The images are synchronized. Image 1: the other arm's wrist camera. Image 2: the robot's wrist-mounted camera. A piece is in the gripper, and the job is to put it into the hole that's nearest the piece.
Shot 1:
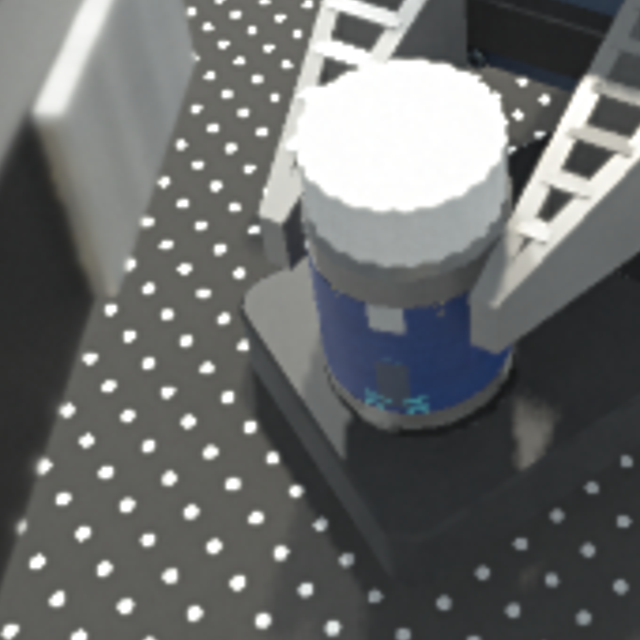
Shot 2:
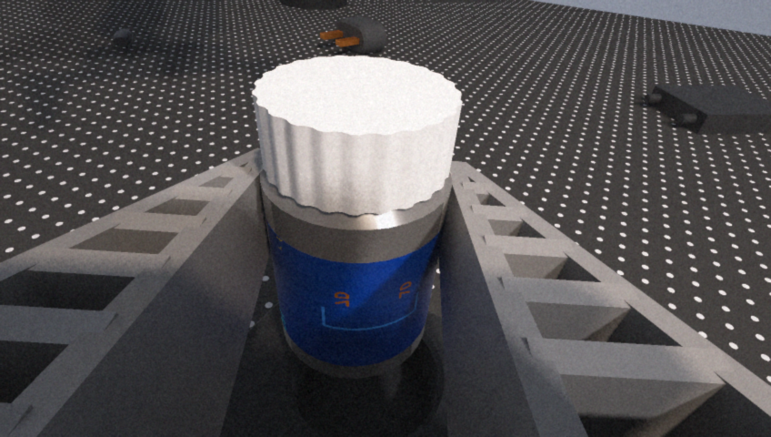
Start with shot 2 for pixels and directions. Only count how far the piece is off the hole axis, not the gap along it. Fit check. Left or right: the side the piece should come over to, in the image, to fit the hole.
Right

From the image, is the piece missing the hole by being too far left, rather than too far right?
Yes

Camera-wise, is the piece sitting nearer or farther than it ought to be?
farther

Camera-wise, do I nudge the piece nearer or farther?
nearer
